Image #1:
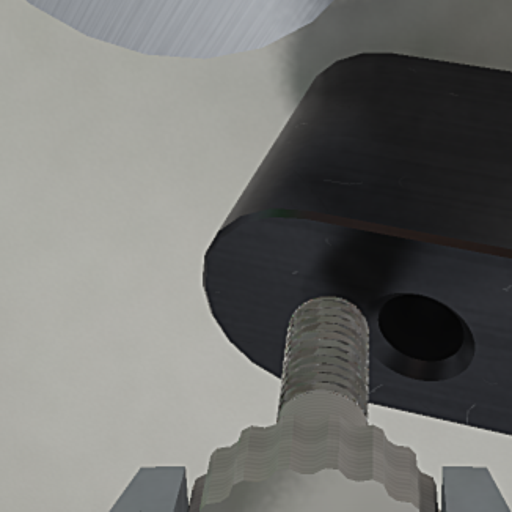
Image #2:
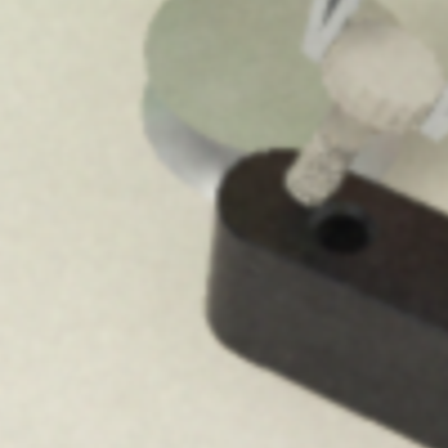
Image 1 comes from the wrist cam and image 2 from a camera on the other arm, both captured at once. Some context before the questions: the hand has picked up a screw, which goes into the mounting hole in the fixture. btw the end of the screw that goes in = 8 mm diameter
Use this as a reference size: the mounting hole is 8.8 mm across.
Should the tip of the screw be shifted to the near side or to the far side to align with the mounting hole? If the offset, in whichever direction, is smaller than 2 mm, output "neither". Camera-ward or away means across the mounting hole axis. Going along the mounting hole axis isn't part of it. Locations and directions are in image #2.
near side
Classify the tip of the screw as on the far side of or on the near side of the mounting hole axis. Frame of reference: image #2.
far side
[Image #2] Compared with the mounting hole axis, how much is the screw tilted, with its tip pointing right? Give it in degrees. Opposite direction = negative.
-19
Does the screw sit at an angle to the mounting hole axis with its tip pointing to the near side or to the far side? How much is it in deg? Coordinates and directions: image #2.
near side, 6°
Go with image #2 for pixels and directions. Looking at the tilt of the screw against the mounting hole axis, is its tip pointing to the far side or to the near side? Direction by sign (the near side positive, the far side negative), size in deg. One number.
6
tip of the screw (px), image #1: [328, 329]
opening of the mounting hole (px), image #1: [417, 338]
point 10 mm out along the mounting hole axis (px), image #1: [389, 413]
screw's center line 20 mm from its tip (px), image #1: [318, 468]
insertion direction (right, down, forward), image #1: [0.28, -0.54, 0.79]
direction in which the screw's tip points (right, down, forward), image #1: [0.00, -0.40, 0.92]
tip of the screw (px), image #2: [307, 188]
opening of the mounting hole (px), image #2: [343, 227]
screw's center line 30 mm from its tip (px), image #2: [387, 67]
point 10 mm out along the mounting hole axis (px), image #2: [350, 188]
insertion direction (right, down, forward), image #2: [-0.01, 0.73, 0.68]
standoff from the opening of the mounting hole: 3.3 mm
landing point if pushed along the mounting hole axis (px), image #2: [305, 200]
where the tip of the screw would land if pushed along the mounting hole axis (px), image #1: [338, 307]
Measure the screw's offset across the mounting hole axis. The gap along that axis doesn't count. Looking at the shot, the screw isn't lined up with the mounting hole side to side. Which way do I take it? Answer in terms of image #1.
Right
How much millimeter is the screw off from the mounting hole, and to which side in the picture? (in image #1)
8.3 mm to the left
